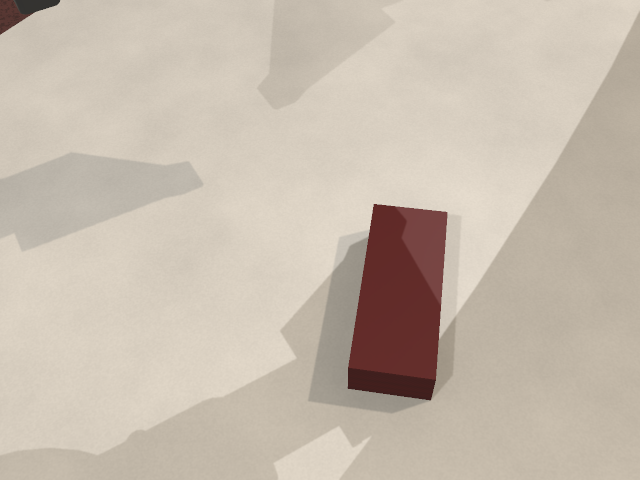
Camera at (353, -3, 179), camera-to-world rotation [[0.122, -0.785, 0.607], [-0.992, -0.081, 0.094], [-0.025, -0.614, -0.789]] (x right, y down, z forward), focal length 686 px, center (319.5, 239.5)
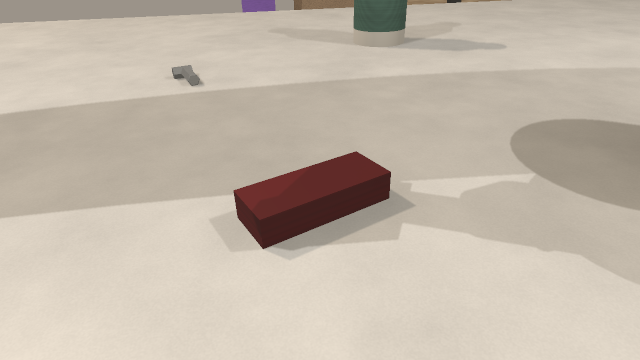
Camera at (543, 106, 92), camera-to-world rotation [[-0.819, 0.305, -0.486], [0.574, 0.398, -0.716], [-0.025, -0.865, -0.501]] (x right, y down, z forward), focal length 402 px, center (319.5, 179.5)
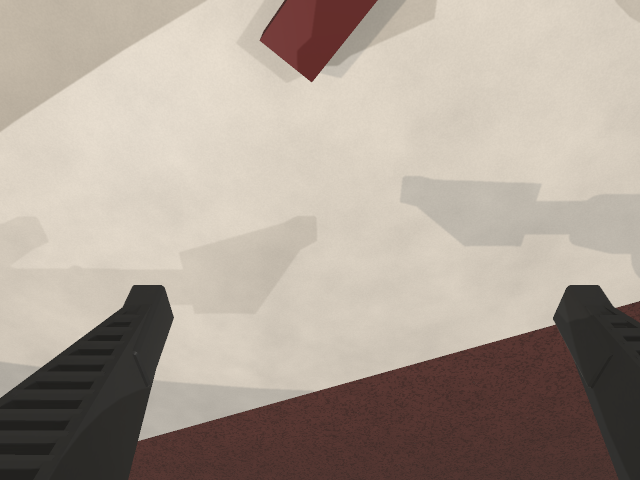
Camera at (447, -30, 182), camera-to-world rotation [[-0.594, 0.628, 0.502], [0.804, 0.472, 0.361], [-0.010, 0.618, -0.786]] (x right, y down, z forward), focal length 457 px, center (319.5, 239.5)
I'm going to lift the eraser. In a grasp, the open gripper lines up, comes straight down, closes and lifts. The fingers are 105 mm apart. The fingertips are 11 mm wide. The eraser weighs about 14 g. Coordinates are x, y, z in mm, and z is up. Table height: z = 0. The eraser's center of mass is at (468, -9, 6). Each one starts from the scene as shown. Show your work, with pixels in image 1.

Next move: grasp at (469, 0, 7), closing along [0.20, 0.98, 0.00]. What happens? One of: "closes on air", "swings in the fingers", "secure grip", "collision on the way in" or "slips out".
Open fingertips: (211, 246) and (549, 333)
Their height above the table: 7 mm
Way in: clear.
The fingers overlap it by 5 mm from their tips.
Width at the pads: 23 mm
Once gripped, the pads press on it head-on.
Weight: about 14 g
Center of mass: (400, 295), 0 mm horizontally from the middle of where it's gripped
The pads can hold that.
Answer: secure grip

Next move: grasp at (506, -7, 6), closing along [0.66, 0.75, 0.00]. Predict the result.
Open fingertips: (299, 121) and (529, 297)
Their height above the table: 6 mm
Way in: clear.
The fingers overlap it by 6 mm from their tips.
They only catch its edge, so the first finger pushes it aside.
Answer: A finger catches its edge, and pushes it aside.

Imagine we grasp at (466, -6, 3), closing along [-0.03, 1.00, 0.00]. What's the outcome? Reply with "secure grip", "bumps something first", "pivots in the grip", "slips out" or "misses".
Open fingertips: (219, 293) and (568, 317)
Their height above the table: 3 mm
Way in: clear.
The fingers overlap it by 9 mm from their tips.
Width at the pads: 23 mm
Once gripped, the pads press on it head-on.
Weight: about 14 g
Center of mass: (400, 295), 2 mm horizontally from the middle of where it's gripped
The pads can hold that.
Answer: secure grip
